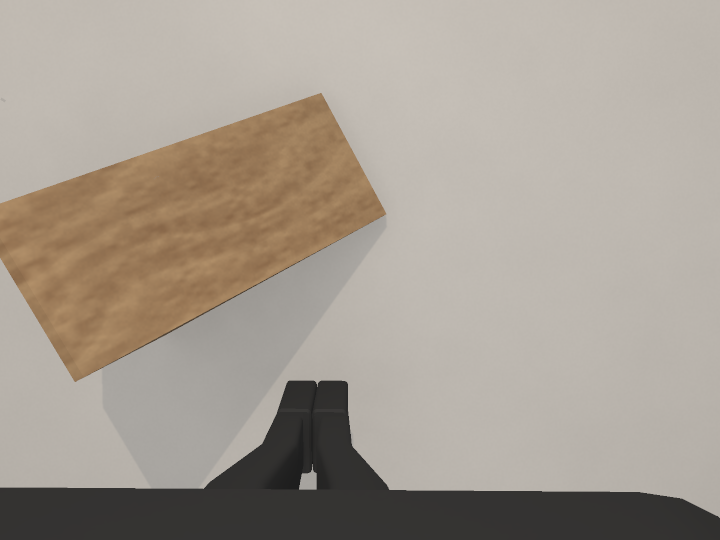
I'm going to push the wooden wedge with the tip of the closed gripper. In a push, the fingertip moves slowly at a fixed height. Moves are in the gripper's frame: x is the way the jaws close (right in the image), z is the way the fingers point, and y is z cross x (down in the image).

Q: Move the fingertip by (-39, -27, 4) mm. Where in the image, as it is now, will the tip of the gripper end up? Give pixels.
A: (163, 302)

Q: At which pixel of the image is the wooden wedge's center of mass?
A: (191, 235)

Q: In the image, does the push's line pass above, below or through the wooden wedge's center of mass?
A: Below it

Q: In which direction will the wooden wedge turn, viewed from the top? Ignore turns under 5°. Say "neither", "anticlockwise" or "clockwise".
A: clockwise

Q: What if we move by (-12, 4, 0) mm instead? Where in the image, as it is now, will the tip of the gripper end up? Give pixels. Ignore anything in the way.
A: (271, 421)

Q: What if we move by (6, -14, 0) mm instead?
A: (340, 358)

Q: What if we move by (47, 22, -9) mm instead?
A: (506, 510)

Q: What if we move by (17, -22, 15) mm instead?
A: (383, 311)

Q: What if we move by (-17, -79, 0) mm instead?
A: (237, 78)
